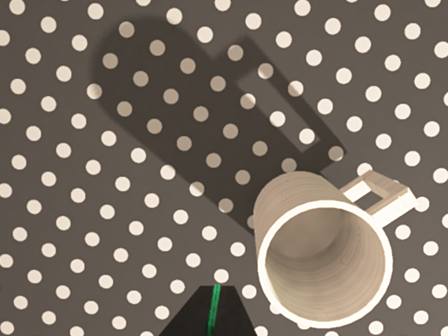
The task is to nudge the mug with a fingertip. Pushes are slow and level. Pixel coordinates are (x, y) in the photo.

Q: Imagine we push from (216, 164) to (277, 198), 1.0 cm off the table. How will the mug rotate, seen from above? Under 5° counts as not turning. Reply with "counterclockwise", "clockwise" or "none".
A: none

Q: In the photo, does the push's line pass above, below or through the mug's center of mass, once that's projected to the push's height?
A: Through it

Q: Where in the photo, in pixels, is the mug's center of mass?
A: (315, 228)

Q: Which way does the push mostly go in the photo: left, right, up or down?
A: right
